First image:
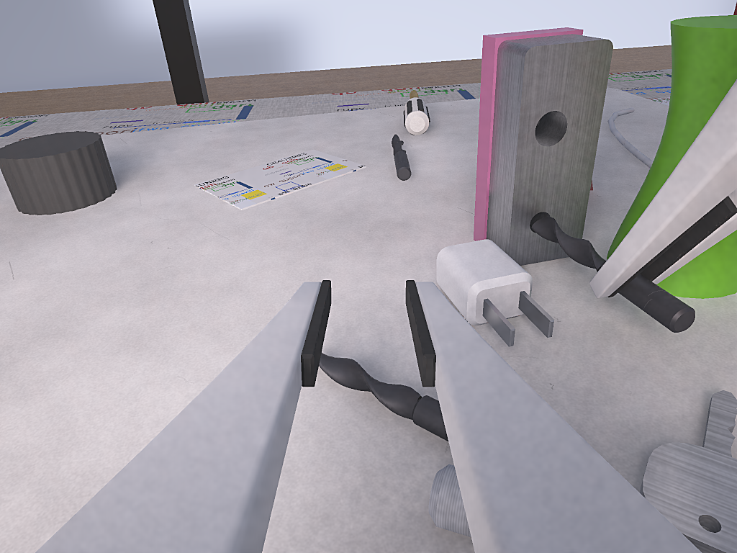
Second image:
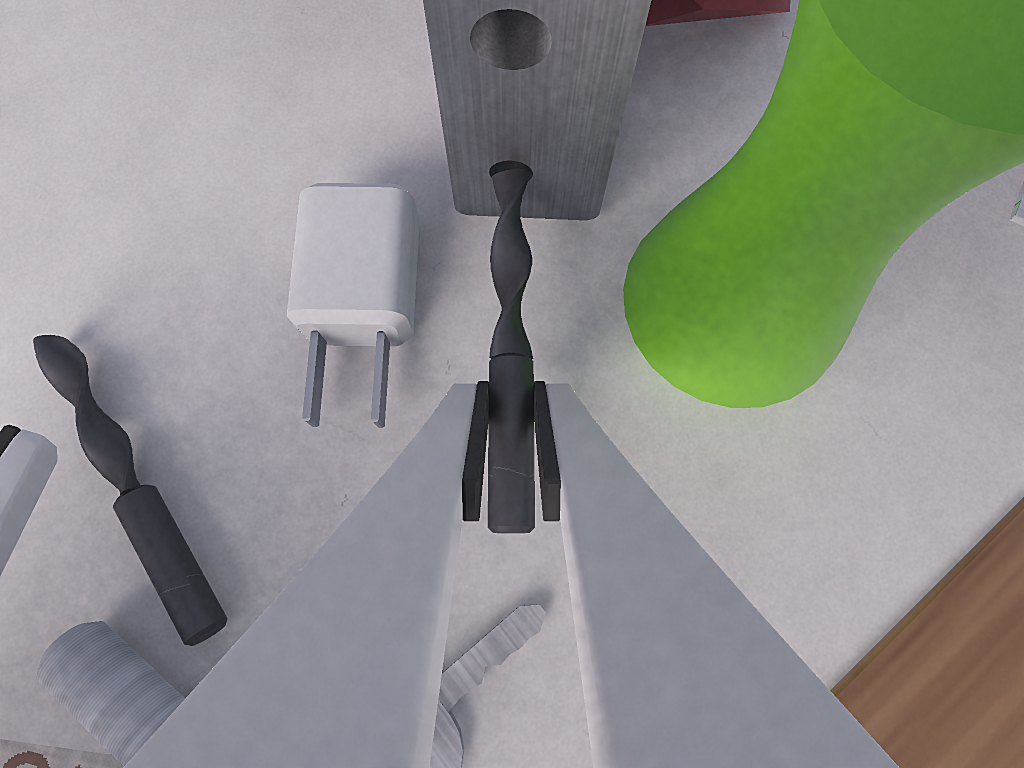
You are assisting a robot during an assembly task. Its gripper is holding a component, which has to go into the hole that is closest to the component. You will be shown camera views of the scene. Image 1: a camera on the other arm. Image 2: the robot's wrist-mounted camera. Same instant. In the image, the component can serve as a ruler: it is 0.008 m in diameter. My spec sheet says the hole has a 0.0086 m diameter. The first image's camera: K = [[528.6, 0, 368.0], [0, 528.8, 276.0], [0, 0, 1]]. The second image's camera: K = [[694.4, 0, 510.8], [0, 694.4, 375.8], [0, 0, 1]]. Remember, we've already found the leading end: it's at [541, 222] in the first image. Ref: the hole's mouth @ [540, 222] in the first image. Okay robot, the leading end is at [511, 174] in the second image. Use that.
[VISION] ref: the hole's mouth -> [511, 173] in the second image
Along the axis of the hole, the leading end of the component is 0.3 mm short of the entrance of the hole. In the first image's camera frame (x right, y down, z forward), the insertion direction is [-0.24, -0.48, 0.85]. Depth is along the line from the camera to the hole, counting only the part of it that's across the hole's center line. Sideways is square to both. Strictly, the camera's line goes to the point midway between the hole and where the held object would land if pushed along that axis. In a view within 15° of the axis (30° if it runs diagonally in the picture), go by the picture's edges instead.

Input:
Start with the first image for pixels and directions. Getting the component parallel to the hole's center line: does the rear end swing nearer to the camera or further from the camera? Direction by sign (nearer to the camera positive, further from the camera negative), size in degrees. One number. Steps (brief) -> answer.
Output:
If it were straight, the component would be seen about 39° from end-on
It's seen about 42° from end-on
Its rear end leans 42 - 39 = 3° further from the camera, so its leading end points nearer to the camera
So: 3
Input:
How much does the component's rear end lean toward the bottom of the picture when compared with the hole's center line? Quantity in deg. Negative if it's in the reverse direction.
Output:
-2
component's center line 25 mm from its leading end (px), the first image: [583, 251]
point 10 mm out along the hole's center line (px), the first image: [554, 233]
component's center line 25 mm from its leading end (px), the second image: [511, 293]
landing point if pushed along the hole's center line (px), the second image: [511, 173]
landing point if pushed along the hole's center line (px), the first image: [540, 222]
